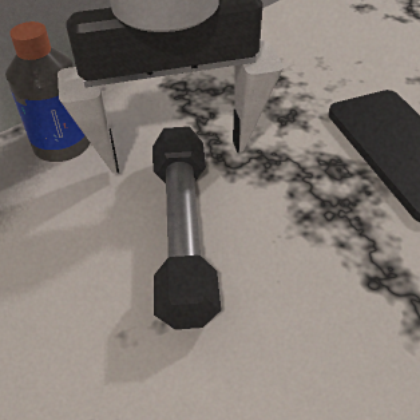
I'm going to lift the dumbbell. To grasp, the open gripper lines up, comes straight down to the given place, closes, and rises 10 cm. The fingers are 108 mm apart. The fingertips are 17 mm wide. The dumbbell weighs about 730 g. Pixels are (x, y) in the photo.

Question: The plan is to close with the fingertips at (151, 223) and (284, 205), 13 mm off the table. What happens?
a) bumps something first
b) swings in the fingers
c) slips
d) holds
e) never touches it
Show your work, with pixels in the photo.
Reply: Way in: clear.
The fingers overlap it by 18 mm from their tips.
Width at the pads: 23 mm
Once gripped, the pads press on it head-on.
Weight: about 730 g
Center of mass: (182, 216), 2 mm horizontally from the middle of where it's gripped
The pads can hold that.
Answer: d
